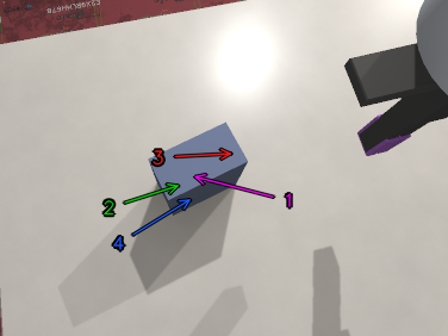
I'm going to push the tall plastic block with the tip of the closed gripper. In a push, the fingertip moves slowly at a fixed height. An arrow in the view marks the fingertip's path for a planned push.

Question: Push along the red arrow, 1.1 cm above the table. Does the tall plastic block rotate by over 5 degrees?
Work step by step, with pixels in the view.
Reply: The push goes from (175, 156) to (230, 153).
In the view, it goes mostly right.
The center of mass is at (197, 173). Projected to the push's height, it's at (196, 180).
The push's line passes above the center of mass.
Pushing right, above the center of mass, turns it clockwise.
Answer: Yes.
